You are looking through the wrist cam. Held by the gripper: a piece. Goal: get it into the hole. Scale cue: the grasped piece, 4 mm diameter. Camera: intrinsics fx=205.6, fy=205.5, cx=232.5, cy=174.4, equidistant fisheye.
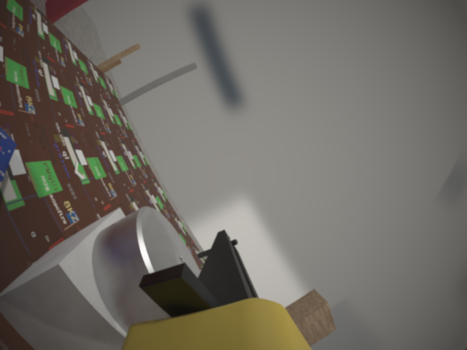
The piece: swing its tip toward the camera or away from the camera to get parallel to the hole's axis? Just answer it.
Toward
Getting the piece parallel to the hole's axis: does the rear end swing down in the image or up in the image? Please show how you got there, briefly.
Tip at (198, 256)
20 mm back along its center line: (223, 246)
If it were straight, that would be at (223, 243)
The difference has a component of 3.2 px down in the image
At about 1.44 px/mm, that's 3.2 / 1.44 = 2.2 mm
Its rear end leans asin(2.2 / 20) = 6° that way, so its tip points up in the image
Final answer: Up
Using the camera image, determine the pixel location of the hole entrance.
(181, 259)
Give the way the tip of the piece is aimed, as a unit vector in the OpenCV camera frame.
[-0.90, 0.42, 0.11]
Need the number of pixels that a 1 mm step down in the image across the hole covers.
1.4
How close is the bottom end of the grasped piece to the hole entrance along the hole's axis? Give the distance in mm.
11.5 mm
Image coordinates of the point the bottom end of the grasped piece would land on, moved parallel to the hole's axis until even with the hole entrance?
(184, 263)
